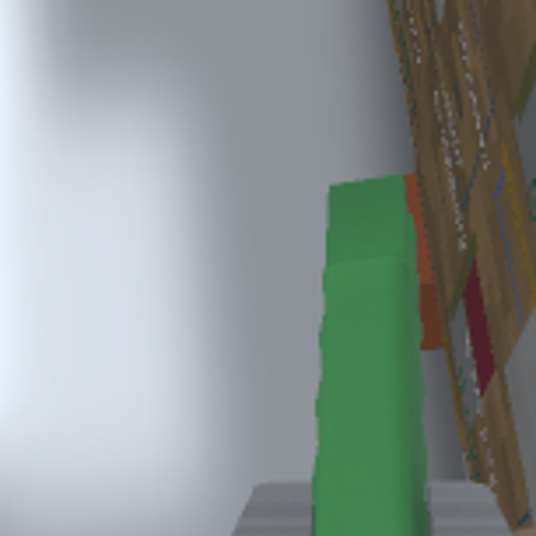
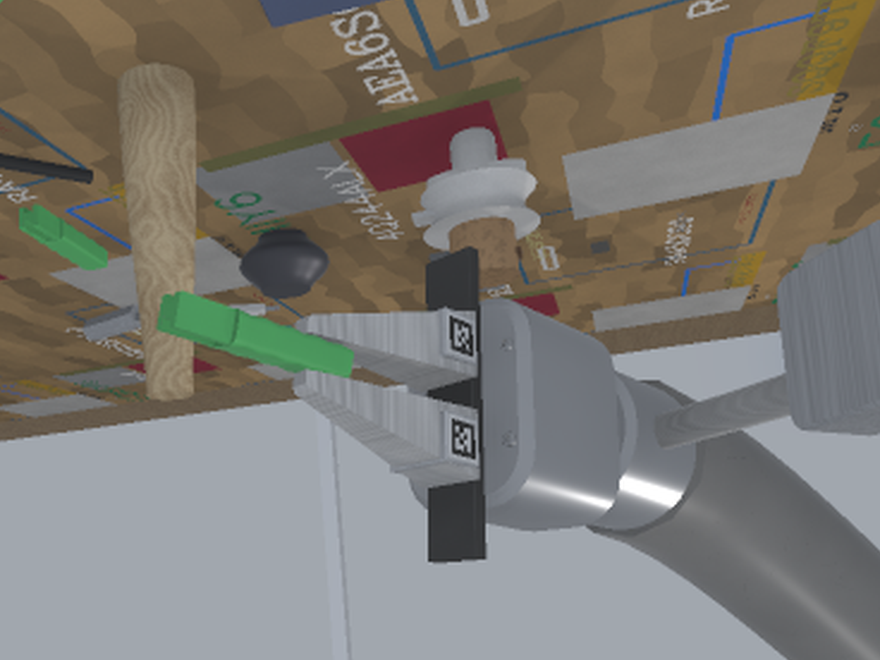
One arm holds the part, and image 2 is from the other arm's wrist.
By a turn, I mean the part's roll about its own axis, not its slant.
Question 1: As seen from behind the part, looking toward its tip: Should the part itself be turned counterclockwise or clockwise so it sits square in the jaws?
Clockwise
